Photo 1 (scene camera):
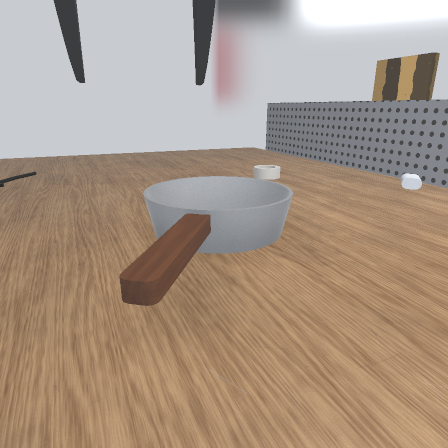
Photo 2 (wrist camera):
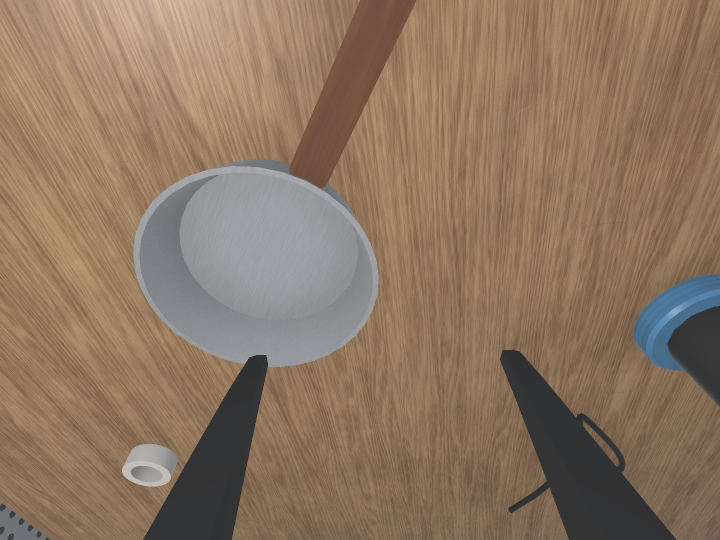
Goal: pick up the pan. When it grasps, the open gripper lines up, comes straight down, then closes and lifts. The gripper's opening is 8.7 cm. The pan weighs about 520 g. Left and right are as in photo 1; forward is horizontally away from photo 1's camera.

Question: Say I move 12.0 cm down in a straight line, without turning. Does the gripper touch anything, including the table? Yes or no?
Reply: No
